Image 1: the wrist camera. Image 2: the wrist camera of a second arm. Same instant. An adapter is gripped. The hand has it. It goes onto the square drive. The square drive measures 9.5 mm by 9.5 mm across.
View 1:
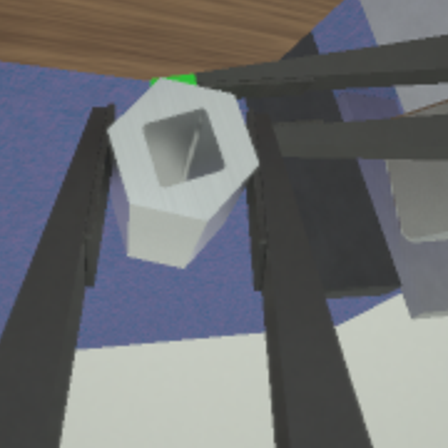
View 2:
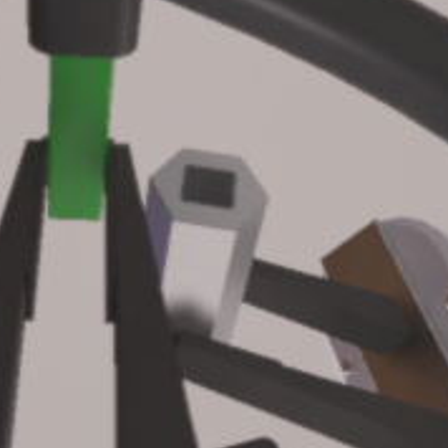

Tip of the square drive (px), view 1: [175, 96]
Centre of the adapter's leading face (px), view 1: [167, 213]
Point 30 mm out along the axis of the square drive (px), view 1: [176, 37]
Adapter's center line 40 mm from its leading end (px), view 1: [181, 157]
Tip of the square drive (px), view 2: [75, 199]
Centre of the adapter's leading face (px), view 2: [208, 186]
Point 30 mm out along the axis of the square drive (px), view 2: [70, 295]
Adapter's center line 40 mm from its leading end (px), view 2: [183, 316]
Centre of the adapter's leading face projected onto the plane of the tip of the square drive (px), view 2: [209, 183]
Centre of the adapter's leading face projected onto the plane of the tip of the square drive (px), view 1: [167, 214]

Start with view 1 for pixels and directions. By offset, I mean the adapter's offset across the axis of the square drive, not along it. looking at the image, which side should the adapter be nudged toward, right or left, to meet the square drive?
right

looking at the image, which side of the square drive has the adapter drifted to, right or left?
left

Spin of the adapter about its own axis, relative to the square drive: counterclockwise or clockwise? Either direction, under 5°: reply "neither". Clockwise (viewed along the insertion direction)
Counterclockwise

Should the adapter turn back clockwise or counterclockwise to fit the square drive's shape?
clockwise

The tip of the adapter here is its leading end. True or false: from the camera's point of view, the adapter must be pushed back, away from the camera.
True

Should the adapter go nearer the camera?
No

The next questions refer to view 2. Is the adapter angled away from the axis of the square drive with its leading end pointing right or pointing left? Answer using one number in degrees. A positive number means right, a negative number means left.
-1
